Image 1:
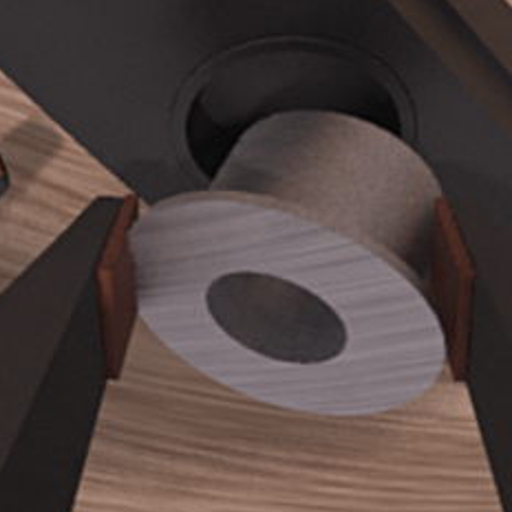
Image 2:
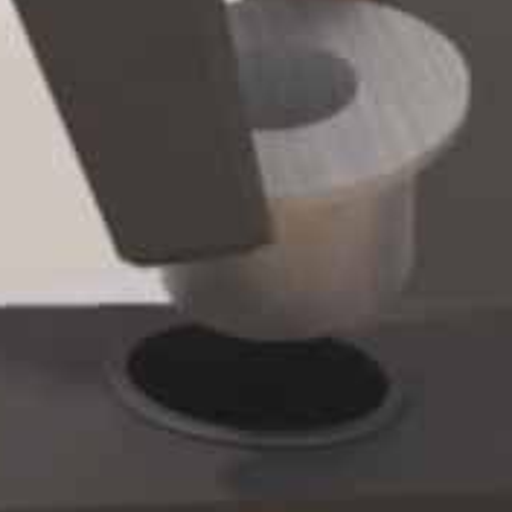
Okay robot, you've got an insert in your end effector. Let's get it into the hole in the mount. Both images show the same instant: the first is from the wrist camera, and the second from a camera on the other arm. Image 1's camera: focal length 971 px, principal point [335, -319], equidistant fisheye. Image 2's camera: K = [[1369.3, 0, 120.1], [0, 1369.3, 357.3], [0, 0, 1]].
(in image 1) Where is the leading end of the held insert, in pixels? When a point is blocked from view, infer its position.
[335, 194]

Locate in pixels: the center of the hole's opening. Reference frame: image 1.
[293, 135]

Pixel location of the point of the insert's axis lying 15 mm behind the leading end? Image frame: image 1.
[304, 260]

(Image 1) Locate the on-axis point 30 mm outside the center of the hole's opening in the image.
[294, 265]

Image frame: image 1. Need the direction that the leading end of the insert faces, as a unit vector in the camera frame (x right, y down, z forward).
[0.30, -0.24, 0.92]

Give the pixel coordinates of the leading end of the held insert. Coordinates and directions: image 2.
[283, 257]

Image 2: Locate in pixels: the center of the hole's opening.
[256, 371]

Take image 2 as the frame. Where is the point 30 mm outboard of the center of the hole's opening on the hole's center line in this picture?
[276, 161]

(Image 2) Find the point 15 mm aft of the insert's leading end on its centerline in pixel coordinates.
[279, 166]

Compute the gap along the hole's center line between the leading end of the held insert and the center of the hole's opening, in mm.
15

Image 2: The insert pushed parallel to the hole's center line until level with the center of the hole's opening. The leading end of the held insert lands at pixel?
[273, 355]

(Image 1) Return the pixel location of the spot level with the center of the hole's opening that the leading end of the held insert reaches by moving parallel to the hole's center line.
[331, 134]

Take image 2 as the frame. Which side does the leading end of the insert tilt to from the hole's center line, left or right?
Right

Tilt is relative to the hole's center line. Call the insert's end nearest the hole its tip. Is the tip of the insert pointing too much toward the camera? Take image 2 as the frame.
No

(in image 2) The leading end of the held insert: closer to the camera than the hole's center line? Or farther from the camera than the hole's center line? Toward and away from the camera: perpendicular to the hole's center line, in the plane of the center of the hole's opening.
Farther

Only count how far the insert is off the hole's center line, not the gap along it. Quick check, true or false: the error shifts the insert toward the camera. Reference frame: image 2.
False

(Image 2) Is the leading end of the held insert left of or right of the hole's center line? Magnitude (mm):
2 mm right

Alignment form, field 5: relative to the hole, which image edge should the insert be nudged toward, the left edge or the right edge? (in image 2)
Left edge
